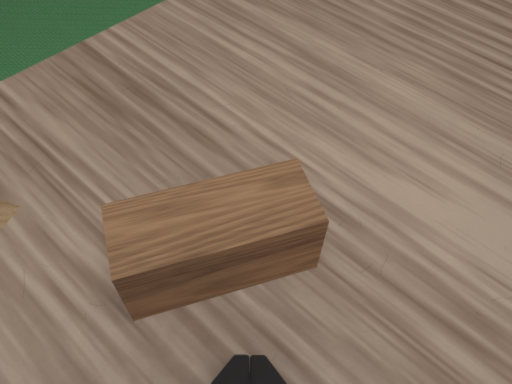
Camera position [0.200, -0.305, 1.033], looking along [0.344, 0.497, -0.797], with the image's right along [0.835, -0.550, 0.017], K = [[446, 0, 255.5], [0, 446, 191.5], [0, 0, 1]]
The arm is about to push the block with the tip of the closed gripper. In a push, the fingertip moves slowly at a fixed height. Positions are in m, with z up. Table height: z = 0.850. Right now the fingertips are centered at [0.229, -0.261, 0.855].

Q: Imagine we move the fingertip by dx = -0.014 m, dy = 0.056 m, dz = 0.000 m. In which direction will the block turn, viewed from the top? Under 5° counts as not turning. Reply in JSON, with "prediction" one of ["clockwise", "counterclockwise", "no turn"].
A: {"prediction": "clockwise"}
